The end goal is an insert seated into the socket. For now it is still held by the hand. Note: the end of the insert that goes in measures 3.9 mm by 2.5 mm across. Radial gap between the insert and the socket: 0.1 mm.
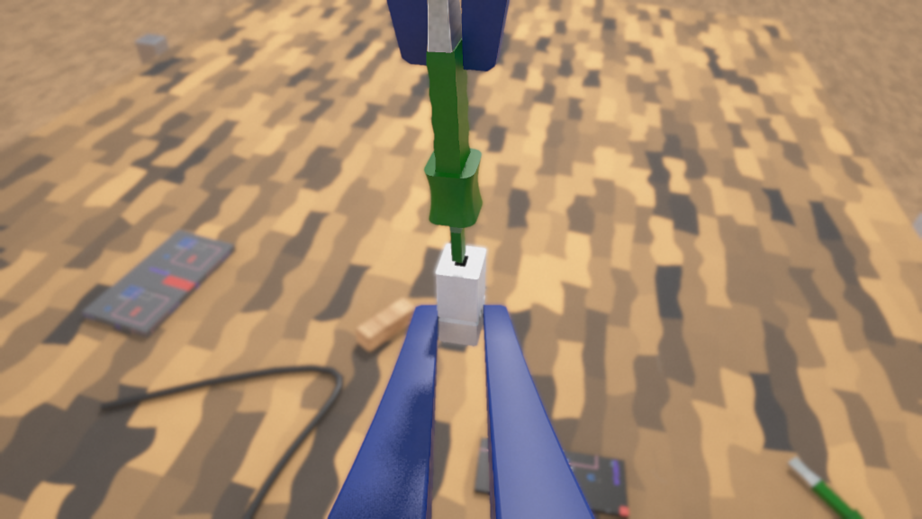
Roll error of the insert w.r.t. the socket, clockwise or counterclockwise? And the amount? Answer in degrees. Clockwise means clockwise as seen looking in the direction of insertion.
1 deg clockwise
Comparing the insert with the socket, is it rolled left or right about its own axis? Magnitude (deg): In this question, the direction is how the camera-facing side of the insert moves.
1 deg left
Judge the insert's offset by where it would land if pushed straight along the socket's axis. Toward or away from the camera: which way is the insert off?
Toward the camera
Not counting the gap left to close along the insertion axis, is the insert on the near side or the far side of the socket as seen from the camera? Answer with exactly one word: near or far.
near
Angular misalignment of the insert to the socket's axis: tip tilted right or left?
Right
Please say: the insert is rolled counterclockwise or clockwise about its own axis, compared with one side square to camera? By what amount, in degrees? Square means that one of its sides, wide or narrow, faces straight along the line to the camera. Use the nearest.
15 deg clockwise
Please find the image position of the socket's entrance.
[461, 260]
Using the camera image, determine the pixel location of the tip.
[458, 256]
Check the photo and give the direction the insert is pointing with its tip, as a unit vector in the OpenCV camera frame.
[0.04, 0.77, 0.64]
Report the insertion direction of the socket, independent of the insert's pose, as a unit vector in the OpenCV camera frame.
[0.01, 0.77, 0.64]
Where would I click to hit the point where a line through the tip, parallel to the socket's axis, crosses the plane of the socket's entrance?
[459, 268]
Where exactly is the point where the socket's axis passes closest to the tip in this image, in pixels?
[461, 248]
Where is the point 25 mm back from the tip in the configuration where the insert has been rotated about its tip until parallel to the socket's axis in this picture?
[457, 159]
